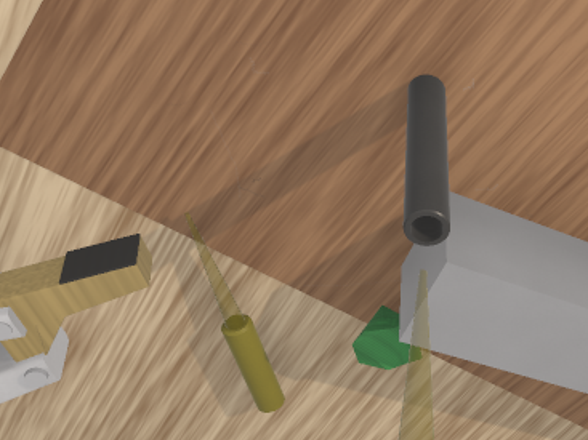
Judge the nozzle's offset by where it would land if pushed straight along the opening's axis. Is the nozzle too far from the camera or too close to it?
Too close to the camera, by 12 mm.

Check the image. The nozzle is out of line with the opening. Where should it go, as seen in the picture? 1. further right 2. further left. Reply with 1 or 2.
1
